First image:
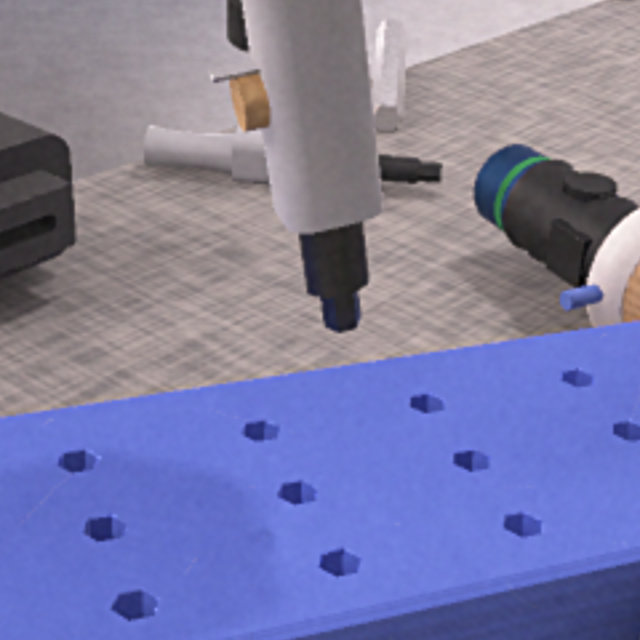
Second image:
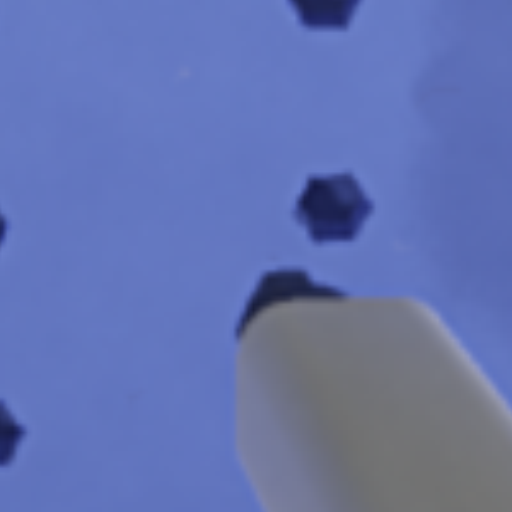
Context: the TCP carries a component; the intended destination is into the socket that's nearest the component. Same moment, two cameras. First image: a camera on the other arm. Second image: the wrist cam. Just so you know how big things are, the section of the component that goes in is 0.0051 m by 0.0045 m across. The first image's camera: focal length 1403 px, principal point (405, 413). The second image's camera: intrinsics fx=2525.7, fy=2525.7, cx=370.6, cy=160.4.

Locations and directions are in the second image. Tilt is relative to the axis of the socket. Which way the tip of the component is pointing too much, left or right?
It points too much to the left.
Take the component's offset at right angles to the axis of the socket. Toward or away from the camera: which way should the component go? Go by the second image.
Away from the camera
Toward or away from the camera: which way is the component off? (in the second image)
Toward the camera
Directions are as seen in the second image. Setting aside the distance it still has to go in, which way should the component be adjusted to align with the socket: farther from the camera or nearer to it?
Farther
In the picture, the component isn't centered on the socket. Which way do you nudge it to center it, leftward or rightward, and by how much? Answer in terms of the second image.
Rightward, 4.3 mm
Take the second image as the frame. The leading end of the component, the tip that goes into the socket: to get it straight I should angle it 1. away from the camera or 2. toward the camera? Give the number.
1
